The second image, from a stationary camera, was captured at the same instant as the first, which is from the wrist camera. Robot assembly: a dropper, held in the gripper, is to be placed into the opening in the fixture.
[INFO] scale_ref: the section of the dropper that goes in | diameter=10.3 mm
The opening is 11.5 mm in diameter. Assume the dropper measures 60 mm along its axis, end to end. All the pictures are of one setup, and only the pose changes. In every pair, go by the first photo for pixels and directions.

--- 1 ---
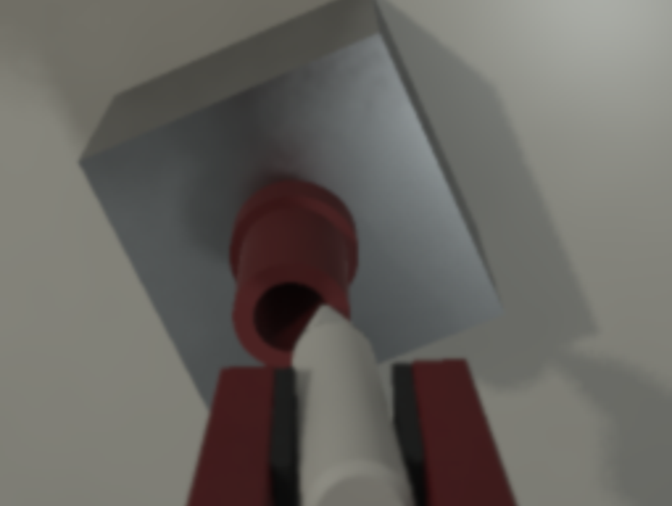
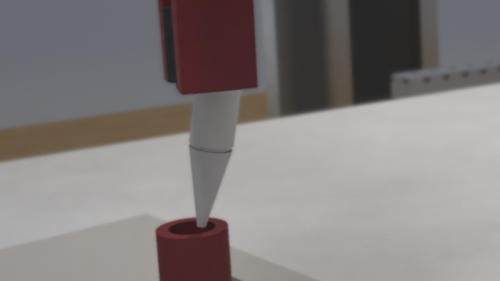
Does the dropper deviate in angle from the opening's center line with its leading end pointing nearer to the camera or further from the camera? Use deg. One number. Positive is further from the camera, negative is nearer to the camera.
+11
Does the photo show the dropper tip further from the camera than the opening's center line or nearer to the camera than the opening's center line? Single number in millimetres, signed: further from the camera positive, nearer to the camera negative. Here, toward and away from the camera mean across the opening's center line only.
-1.8

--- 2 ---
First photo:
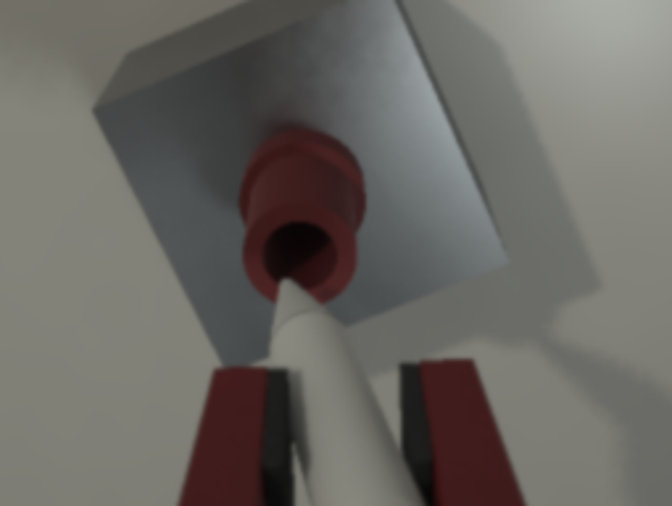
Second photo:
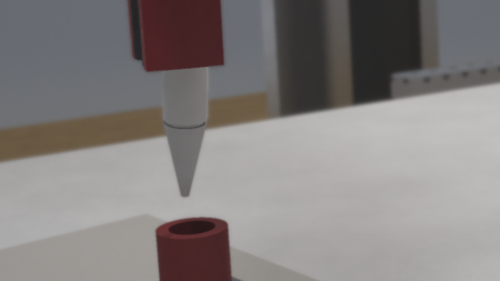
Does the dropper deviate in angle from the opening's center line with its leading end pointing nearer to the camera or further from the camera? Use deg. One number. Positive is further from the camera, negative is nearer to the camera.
+4
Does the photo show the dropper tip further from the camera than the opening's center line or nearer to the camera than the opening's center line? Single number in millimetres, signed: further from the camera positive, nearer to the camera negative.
+1.0

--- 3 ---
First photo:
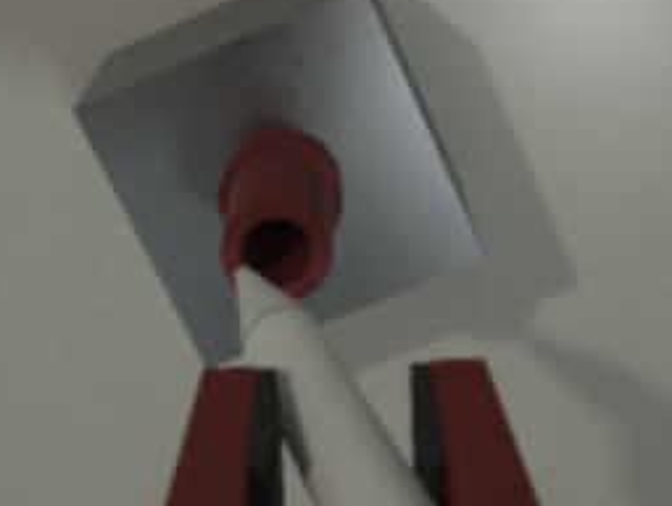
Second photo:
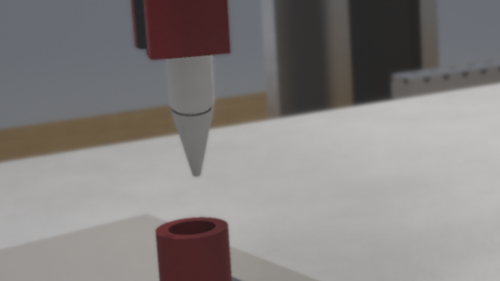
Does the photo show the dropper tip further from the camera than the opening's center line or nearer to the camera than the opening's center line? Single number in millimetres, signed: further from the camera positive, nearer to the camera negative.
-2.0

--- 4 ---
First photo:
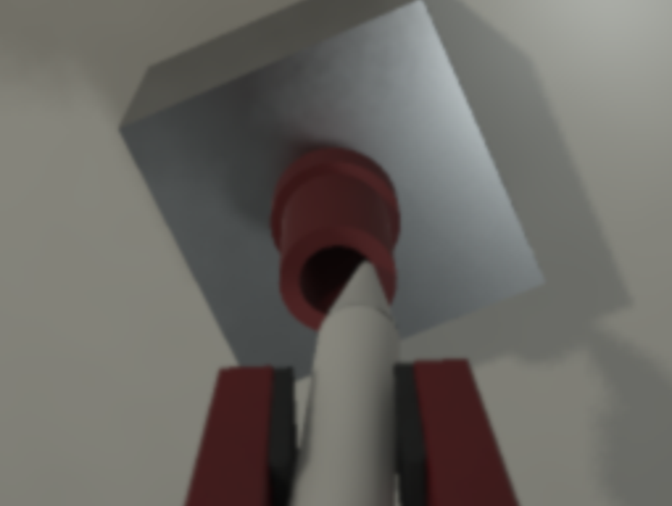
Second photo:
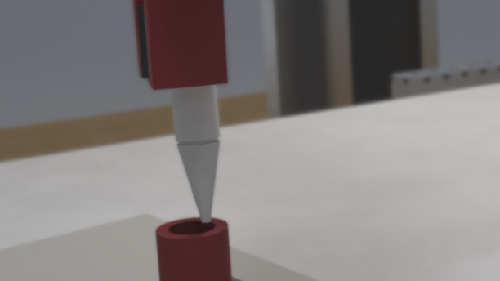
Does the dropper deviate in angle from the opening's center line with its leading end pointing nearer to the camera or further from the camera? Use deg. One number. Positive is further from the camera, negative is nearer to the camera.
0
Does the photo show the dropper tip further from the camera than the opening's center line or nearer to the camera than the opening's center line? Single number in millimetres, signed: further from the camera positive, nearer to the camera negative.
-2.8

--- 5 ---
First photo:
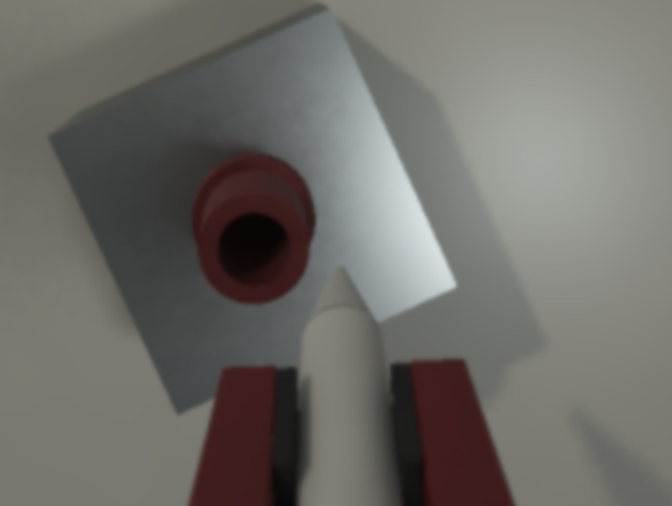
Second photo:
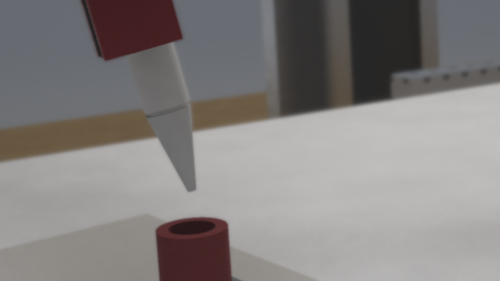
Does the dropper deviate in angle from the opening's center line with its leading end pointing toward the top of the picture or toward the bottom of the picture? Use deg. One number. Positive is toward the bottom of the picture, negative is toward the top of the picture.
-12
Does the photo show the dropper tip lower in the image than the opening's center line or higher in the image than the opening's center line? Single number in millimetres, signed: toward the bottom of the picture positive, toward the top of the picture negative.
+0.5

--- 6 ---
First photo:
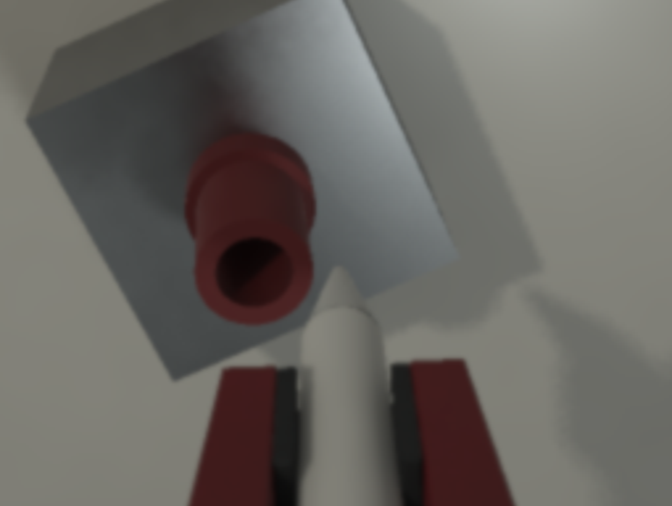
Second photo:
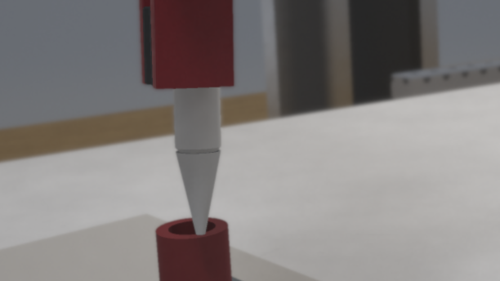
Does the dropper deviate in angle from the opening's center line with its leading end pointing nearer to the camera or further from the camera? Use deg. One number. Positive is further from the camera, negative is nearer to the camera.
+4
